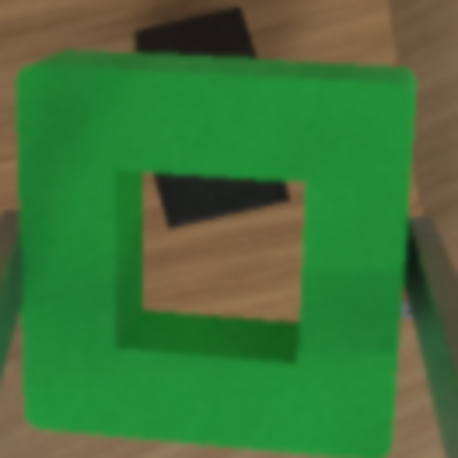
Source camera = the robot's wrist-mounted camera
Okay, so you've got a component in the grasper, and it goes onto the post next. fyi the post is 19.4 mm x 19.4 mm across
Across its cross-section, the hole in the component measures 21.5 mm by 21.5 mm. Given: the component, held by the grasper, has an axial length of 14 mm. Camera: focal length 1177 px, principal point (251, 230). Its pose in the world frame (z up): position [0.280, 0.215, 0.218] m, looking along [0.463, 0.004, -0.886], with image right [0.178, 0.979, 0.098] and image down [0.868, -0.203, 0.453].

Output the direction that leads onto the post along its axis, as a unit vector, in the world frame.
[0.00, 0.00, -1.00]

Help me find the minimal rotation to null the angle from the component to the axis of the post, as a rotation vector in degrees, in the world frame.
[-12, 14, 0]

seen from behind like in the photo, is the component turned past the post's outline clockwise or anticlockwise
clockwise

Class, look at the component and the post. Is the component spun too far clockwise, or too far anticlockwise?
clockwise

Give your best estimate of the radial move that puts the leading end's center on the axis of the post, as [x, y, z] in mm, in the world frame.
[3.8, 0.1, 0.0]

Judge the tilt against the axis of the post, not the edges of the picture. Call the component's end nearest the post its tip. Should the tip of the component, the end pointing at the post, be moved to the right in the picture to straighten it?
No

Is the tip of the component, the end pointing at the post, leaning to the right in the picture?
Yes

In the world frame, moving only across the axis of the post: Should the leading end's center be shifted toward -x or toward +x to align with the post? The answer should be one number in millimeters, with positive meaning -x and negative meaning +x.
-4

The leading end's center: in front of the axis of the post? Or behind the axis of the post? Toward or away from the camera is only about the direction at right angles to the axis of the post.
in front

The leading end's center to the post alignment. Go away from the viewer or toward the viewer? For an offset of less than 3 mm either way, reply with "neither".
away

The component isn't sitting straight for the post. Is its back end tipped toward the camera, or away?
Toward

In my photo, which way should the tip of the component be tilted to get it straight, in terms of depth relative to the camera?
Toward the camera

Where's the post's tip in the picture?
(216, 164)

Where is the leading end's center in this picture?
(227, 235)

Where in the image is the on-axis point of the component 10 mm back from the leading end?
(213, 258)

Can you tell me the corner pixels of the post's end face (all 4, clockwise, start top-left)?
(154, 129), (256, 106), (277, 198), (178, 221)

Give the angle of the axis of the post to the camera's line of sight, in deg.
24°

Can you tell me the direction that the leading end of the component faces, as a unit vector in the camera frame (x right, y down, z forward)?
[0.15, -0.27, 0.95]

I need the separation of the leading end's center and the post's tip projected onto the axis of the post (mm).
30 mm

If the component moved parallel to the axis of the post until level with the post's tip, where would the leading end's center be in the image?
(211, 142)

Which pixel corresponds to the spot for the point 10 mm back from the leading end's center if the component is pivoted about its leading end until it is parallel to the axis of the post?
(234, 273)
